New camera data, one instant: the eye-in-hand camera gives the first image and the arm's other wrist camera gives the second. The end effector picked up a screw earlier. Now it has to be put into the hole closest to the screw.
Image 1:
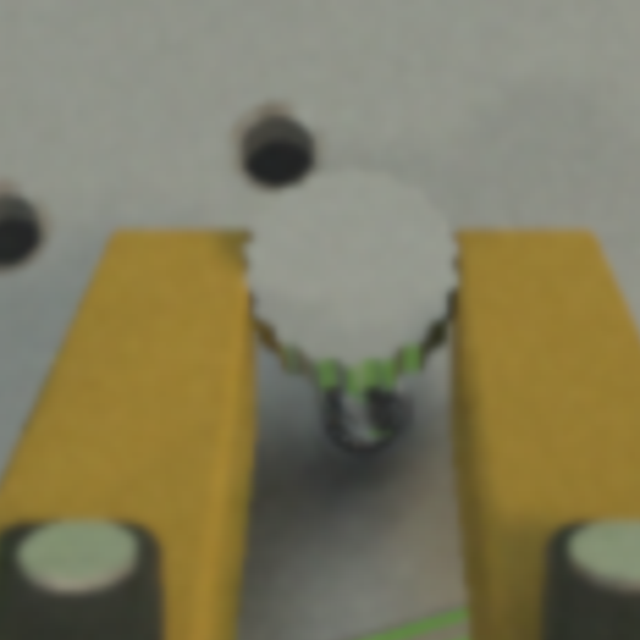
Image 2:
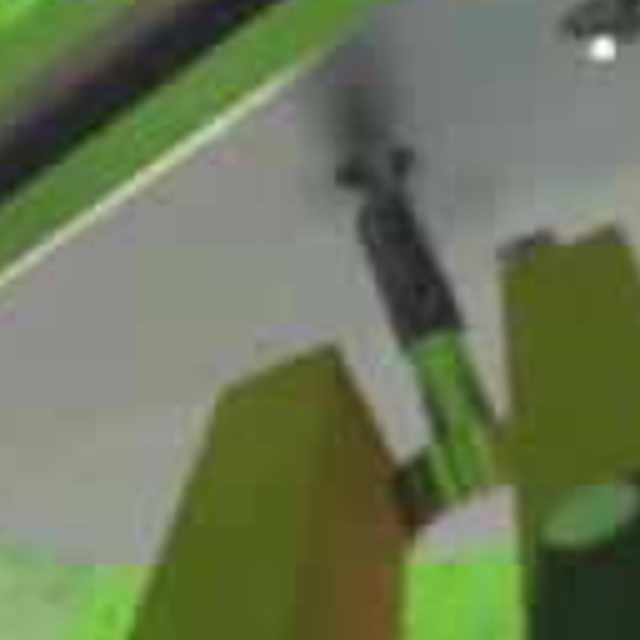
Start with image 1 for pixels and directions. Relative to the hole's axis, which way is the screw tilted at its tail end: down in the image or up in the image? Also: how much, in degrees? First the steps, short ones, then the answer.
Tip at (363, 409)
20 mm back along its center line: (353, 291)
If it were straight, that would be at (364, 318)
The difference has a component of 26.4 px up in the image
At about 16.76 px/mm, that's 26.4 / 16.76 = 1.6 mm
Its tail end leans asin(1.6 / 20) = 5° that way, so its tip points down in the image
=> up, 5 degrees
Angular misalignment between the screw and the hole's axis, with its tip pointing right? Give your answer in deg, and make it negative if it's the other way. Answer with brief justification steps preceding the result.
Tip at (363, 409)
20 mm back along its center line: (353, 291)
If it were straight, that would be at (364, 318)
The difference has a component of 11.1 px left
At about 17.56 px/mm, that's 11.1 / 17.56 = 0.6 mm
Its tail end leans asin(0.6 / 20) = 2° that way, so its tip points right
=> +2
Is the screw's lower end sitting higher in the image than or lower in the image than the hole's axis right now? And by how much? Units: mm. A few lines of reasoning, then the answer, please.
Tip at (363, 409), hole at (362, 411)
Gap along the axis ≈ 2.8 mm
Pushed straight in, it lands at (362, 420)
Its miss has a component of 9.3 px down in the image
Scale that way ≈ 14.56 px/mm
Offset = 9.3 / 14.56 = 0.6 mm
=> lower, 0.6 mm
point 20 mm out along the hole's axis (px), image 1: (364, 322)
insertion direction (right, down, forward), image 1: [0.00, 0.36, 0.93]
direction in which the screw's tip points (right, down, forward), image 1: [0.03, 0.44, 0.90]
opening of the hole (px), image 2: (377, 176)
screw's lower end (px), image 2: (384, 205)
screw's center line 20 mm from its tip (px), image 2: (480, 464)
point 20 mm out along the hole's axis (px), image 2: (455, 425)
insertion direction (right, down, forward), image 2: [-0.27, -0.82, 0.50]
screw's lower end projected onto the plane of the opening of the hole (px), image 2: (374, 172)
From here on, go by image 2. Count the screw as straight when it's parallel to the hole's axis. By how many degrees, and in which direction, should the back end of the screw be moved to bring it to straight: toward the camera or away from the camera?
4°, toward the camera
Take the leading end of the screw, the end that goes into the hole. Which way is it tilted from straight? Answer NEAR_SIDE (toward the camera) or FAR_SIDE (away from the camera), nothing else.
NEAR_SIDE
